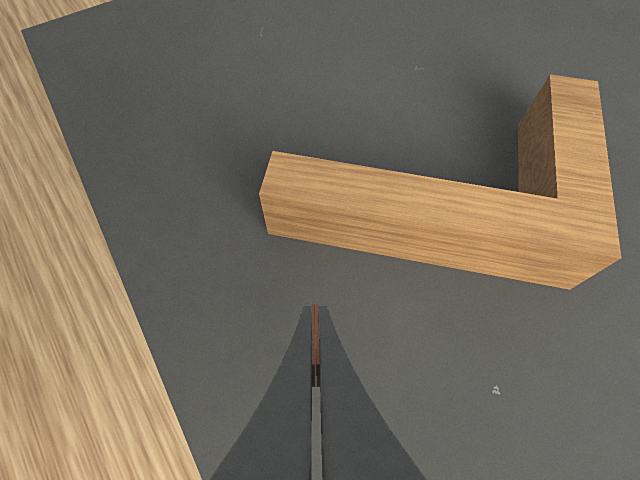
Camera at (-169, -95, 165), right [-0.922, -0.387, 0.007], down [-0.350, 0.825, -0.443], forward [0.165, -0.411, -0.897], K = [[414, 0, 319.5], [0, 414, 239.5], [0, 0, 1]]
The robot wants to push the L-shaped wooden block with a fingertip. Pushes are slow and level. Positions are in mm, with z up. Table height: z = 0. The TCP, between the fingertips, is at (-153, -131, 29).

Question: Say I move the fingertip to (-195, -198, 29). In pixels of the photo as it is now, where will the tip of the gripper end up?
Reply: (484, 201)

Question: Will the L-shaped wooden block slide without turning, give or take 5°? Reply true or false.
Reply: true

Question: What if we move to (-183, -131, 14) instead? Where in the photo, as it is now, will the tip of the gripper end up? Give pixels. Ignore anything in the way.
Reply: (393, 357)
